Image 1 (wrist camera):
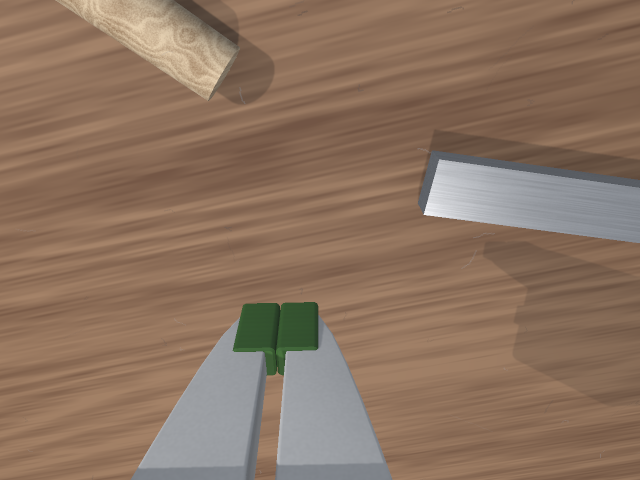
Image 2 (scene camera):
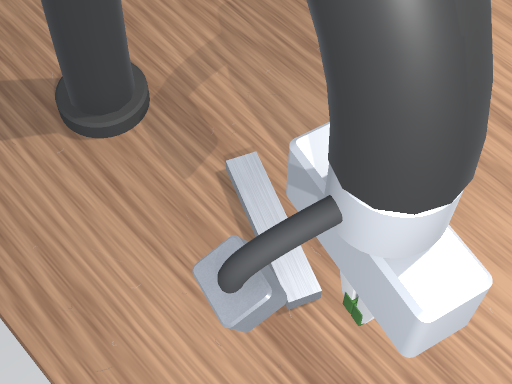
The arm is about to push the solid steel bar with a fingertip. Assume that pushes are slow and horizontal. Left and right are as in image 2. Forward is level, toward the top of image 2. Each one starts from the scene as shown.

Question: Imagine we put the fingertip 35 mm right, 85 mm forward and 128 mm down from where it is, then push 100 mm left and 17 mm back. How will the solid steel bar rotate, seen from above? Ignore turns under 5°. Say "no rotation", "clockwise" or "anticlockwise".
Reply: clockwise

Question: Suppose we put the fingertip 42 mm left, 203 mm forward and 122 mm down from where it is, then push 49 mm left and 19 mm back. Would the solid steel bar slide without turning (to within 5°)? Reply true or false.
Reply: false

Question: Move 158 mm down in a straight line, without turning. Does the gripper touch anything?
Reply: Yes.

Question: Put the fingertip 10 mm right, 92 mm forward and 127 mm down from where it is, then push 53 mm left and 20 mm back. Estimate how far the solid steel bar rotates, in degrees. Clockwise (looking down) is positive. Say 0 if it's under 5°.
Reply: 22

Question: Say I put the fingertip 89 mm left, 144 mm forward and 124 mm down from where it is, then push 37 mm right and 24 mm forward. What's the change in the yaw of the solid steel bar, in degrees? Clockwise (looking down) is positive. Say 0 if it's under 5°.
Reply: 22

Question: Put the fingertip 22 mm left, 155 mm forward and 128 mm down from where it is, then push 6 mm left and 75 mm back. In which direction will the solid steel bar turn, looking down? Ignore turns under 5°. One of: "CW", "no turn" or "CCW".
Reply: CW
